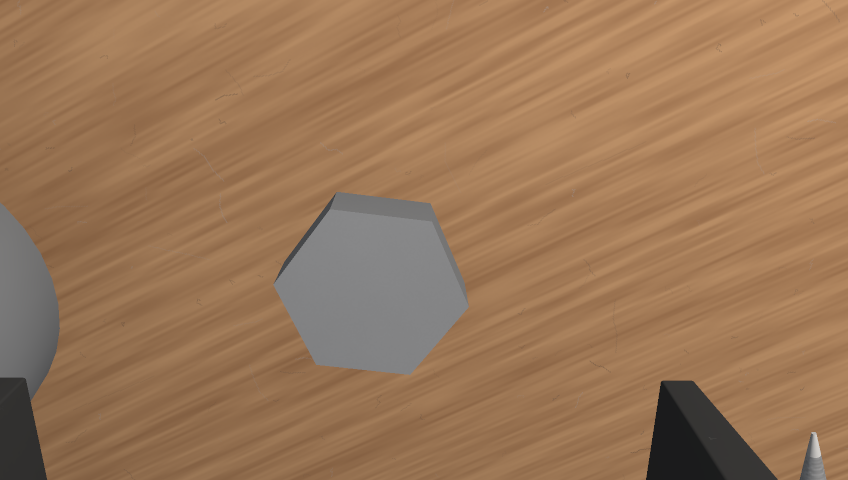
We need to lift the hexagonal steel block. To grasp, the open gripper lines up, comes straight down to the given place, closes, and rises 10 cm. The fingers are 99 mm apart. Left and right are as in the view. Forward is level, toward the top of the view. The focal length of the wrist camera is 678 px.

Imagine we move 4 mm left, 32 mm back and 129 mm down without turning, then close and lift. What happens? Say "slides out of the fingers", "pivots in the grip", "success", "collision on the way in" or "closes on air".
success

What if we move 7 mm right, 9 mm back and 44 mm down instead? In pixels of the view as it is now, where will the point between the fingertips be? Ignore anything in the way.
[399, 354]
